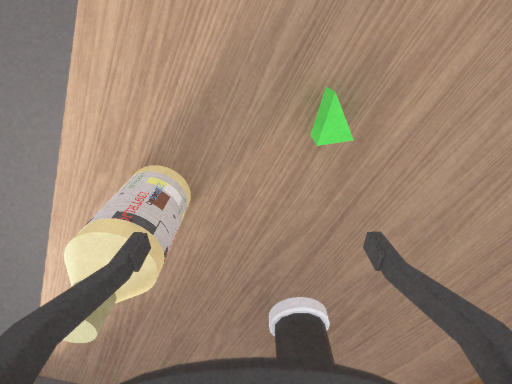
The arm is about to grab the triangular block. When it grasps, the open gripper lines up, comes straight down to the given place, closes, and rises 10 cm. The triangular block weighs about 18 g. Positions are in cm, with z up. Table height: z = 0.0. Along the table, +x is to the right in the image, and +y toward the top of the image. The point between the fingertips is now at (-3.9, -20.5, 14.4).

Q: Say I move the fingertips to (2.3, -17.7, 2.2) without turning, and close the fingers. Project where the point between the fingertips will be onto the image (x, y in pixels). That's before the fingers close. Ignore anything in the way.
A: (329, 119)

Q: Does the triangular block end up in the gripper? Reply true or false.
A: true

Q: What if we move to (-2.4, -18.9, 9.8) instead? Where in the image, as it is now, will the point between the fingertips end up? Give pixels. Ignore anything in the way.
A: (281, 170)

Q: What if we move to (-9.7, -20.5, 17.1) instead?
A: (113, 285)

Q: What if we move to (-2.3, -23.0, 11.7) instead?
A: (282, 239)

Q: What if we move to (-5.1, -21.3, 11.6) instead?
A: (237, 218)

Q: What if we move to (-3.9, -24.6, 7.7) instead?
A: (256, 223)

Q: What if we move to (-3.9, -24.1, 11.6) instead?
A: (256, 252)

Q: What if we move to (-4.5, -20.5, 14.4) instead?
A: (245, 239)
